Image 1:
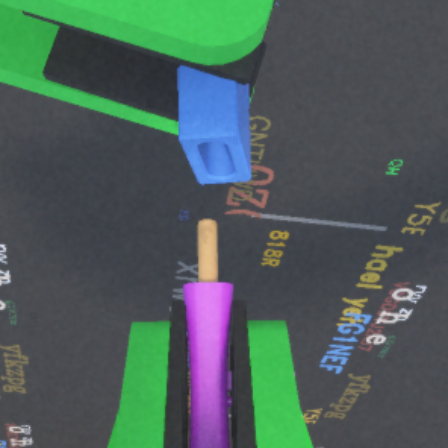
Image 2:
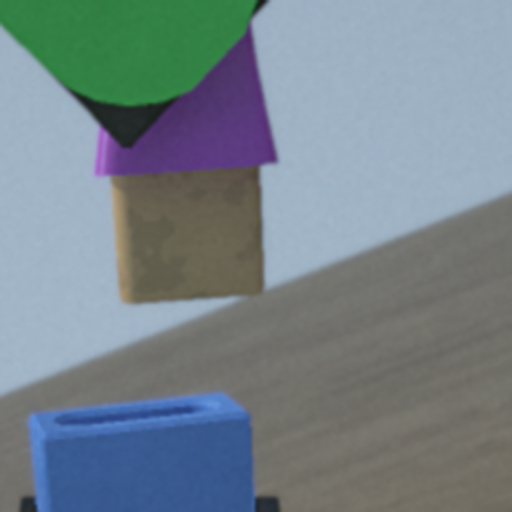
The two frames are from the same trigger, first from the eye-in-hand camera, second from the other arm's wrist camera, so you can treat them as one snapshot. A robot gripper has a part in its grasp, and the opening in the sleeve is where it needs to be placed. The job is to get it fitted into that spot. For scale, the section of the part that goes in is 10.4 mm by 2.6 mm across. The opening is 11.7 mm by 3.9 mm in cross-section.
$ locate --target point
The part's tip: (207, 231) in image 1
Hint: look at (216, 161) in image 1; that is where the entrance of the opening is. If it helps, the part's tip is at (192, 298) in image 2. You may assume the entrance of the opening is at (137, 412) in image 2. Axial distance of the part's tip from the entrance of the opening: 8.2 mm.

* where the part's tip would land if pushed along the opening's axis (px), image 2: (198, 411)
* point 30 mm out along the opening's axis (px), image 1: (219, 386)

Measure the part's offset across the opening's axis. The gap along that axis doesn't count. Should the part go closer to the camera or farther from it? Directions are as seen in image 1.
Closer
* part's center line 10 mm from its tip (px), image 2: (184, 150)

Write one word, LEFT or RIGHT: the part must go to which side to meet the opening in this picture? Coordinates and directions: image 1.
RIGHT

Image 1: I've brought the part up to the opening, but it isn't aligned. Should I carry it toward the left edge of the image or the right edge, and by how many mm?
The right edge, 1.4 mm

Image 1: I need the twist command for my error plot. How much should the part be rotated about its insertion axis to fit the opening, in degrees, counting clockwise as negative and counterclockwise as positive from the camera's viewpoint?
9°
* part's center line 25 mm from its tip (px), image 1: (209, 416)
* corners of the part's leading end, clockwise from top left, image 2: (123, 300), (258, 290), (263, 295), (124, 305)
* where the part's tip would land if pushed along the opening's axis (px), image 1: (206, 175)

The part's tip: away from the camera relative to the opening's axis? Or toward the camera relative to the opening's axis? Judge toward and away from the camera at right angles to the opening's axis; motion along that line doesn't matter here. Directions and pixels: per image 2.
toward

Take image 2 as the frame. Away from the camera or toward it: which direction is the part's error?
Toward the camera.
